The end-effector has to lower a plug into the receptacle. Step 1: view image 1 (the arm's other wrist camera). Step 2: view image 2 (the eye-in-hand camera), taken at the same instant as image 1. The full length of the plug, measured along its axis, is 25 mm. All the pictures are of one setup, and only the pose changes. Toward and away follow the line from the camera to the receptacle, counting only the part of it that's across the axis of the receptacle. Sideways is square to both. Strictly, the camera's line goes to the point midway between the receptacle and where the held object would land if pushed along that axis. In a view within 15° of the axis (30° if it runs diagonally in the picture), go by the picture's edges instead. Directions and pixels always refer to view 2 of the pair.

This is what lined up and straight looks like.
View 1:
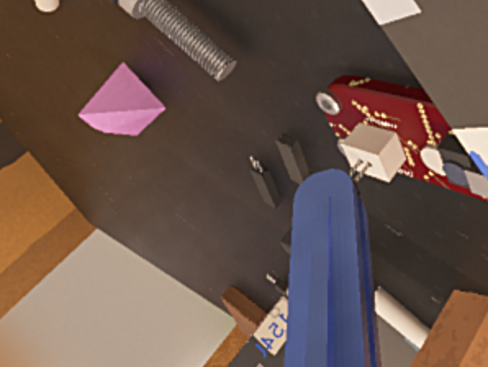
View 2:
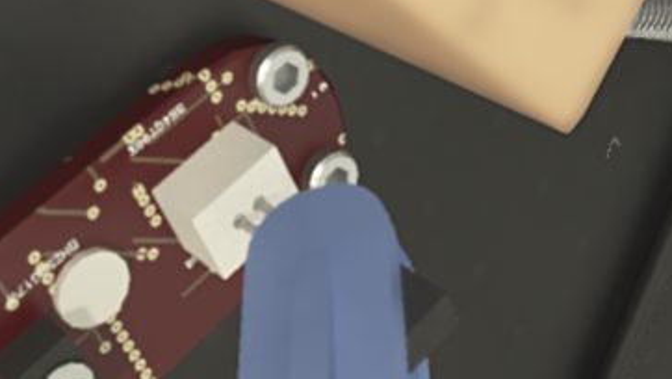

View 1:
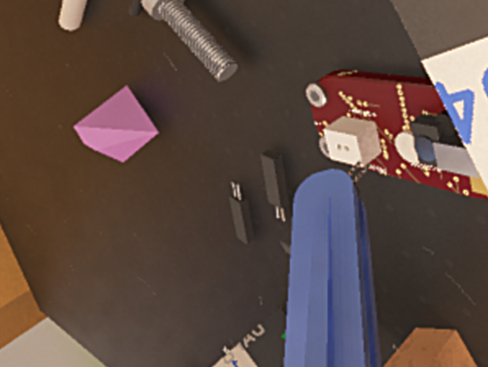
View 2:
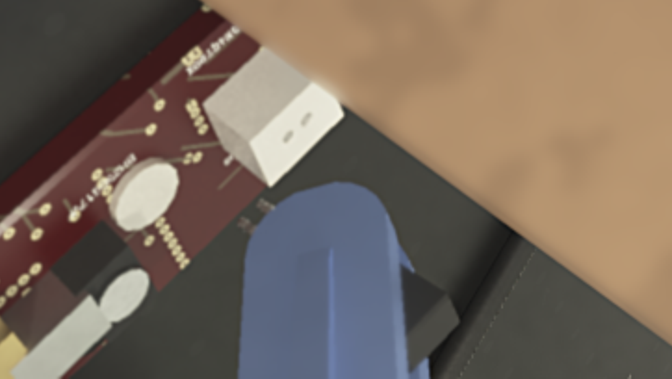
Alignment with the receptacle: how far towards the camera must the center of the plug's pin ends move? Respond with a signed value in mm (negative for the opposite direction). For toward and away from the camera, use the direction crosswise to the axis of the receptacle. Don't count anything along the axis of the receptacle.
-2.7
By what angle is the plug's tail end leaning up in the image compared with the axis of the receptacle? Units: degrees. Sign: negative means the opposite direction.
+5
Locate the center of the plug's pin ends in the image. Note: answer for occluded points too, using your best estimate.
[251, 213]
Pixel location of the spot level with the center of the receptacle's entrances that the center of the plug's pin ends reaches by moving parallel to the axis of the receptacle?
[228, 194]
